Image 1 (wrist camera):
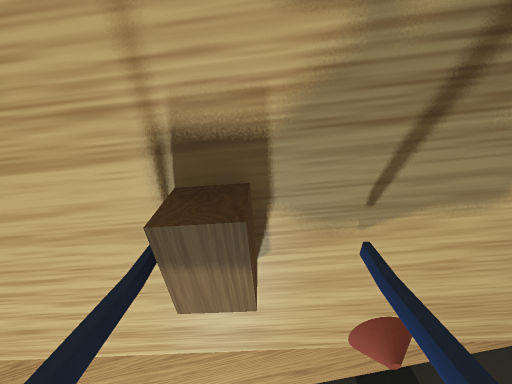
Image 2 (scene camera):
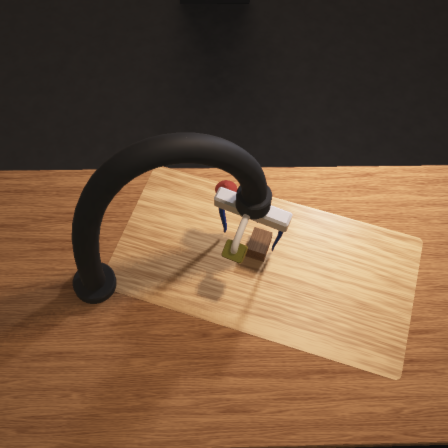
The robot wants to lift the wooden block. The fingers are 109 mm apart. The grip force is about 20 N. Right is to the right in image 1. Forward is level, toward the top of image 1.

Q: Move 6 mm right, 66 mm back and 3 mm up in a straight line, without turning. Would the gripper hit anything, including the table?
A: No
